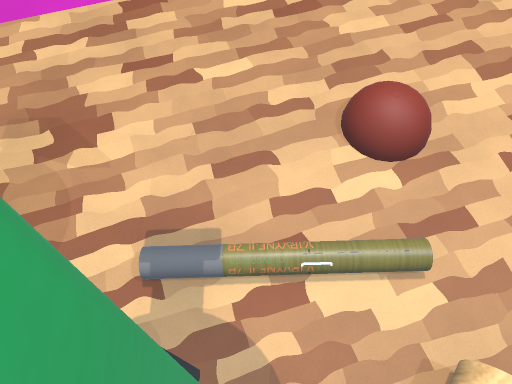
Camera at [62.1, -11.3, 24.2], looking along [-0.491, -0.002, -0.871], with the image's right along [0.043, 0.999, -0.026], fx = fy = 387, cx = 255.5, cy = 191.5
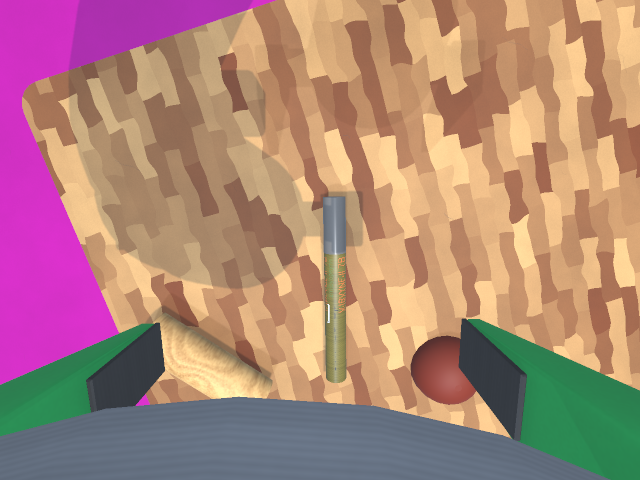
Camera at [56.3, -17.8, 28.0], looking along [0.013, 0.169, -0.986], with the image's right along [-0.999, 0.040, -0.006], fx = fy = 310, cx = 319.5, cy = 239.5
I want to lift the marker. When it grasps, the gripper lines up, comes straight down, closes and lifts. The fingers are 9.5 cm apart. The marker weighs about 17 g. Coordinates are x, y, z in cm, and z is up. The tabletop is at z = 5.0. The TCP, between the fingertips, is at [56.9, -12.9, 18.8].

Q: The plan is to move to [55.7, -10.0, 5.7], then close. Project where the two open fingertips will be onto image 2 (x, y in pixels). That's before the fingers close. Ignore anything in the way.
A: [271, 292] and [397, 290]

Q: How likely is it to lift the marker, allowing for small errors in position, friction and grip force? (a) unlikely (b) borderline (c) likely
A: c

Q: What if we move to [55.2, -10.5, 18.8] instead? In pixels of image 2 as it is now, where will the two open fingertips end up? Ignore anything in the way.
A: [221, 410] and [507, 406]

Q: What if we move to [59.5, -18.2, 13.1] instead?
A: [155, 183] and [356, 180]
